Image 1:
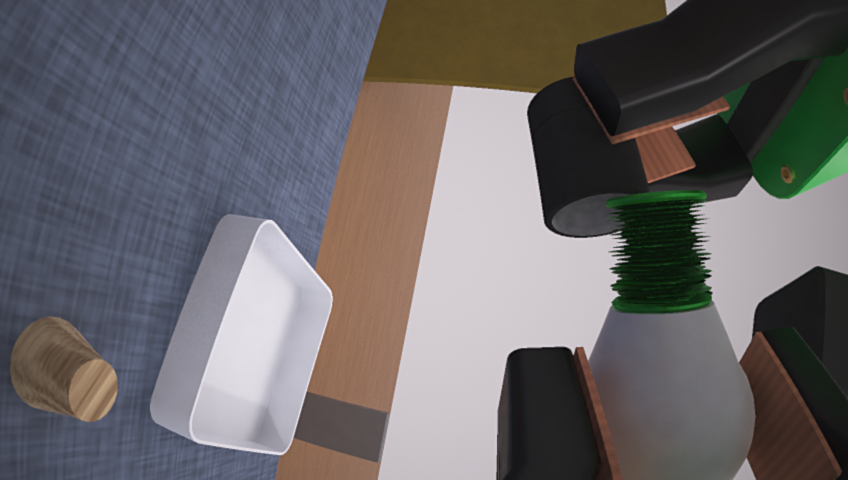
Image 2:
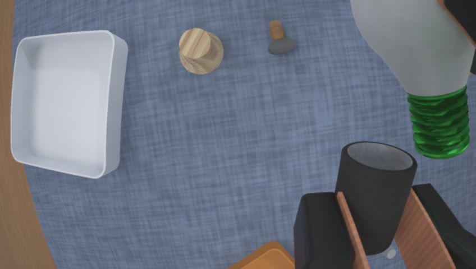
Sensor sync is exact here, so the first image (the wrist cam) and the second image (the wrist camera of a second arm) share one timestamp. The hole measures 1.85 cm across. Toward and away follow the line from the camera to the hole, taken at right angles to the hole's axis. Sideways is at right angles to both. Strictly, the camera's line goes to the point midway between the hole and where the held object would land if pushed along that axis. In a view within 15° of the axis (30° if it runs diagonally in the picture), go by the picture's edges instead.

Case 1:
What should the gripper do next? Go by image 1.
Tilt the grasped part's back end 8° to the right and 21° nearer to the camera, pivoting on its leading end. Shift the grasped part 10.5 mm to the left and 14.6 mm further from the camera. Then slide it straight in.
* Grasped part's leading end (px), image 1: [655, 195]
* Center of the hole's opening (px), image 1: [599, 216]
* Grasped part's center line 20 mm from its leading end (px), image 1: [662, 323]
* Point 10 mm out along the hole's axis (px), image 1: [607, 265]
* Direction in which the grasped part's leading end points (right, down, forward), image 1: [-0.07, -1.00, 0.01]
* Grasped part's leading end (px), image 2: [441, 143]
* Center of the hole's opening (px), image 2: [380, 154]
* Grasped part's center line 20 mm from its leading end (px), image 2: [433, 71]
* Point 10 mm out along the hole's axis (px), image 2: [386, 118]
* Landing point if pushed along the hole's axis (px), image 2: [437, 160]
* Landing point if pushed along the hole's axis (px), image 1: [648, 168]
